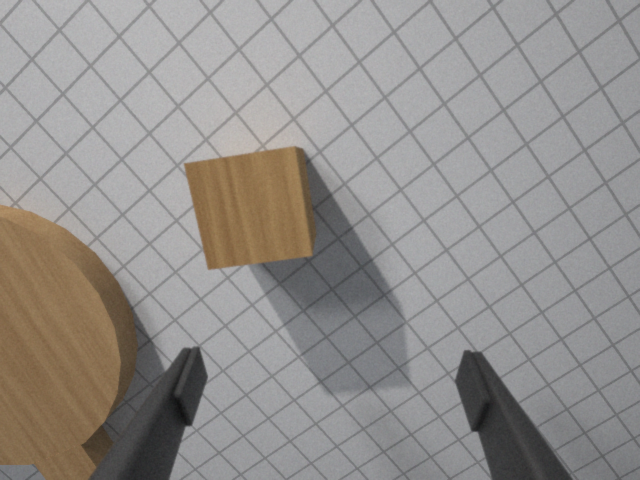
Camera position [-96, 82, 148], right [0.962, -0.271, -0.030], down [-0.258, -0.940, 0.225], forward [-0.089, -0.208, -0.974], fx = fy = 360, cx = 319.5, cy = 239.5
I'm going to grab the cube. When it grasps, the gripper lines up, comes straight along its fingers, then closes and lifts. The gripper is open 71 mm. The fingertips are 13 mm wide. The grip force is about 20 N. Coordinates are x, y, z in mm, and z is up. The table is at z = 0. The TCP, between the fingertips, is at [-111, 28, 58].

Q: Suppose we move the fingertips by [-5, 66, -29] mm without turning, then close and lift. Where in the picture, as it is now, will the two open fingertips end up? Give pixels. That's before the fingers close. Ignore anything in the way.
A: [151, 138] and [372, 137]

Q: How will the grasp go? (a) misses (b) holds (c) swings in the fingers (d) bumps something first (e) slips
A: b

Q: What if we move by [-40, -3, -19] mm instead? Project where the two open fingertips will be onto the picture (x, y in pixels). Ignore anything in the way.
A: [119, 364] and [324, 367]

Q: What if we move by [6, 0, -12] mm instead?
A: [234, 335] and [462, 338]

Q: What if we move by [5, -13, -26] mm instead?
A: [255, 348] and [454, 350]

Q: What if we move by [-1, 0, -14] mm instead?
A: [215, 338] and [438, 340]

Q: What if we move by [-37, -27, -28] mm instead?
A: [162, 404] and [348, 407]

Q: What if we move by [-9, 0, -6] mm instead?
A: [182, 357] and [420, 360]

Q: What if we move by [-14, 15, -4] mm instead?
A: [148, 318] and [395, 321]
